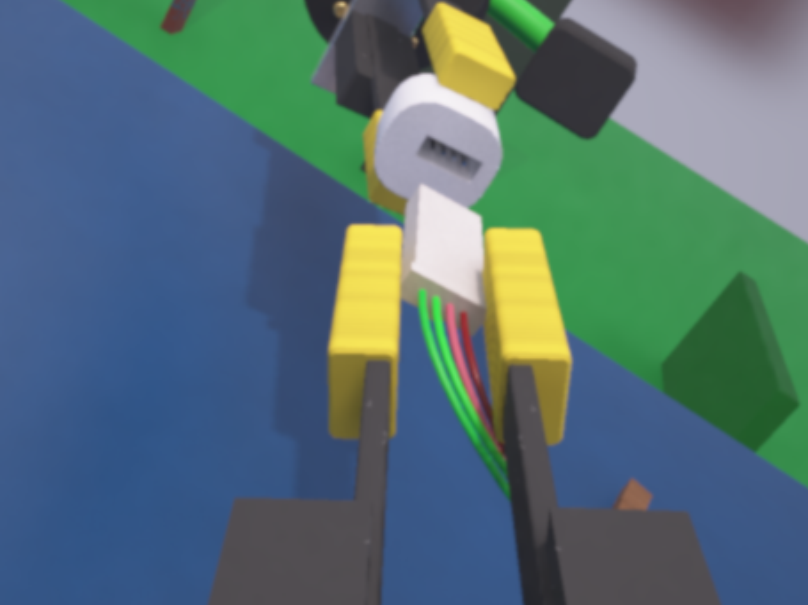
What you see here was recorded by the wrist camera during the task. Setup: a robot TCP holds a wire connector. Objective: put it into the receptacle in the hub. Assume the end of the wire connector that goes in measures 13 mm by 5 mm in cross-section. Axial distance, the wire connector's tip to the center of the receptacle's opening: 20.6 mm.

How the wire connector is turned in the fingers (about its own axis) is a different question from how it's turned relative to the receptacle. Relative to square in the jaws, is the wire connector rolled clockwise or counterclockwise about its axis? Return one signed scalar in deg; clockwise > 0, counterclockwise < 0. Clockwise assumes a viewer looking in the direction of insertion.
30

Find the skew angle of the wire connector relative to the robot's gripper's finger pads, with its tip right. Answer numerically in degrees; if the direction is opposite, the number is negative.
2

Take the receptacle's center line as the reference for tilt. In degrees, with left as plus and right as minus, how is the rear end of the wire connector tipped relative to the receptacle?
+2°

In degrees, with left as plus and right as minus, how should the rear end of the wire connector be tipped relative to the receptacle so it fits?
-2°

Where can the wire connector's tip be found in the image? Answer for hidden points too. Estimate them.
[443, 209]

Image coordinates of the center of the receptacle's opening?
[449, 159]

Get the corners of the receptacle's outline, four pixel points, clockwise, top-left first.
[427, 134], [483, 163], [470, 183], [414, 155]

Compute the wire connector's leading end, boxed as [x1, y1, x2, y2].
[406, 183, 480, 235]

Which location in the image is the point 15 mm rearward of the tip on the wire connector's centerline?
[443, 252]

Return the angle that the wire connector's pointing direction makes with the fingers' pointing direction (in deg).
2

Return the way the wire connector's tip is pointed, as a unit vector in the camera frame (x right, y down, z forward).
[0.05, -0.40, 0.91]

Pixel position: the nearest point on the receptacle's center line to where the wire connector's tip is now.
[452, 206]

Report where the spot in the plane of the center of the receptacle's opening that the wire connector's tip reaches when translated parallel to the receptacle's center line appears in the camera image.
[441, 162]
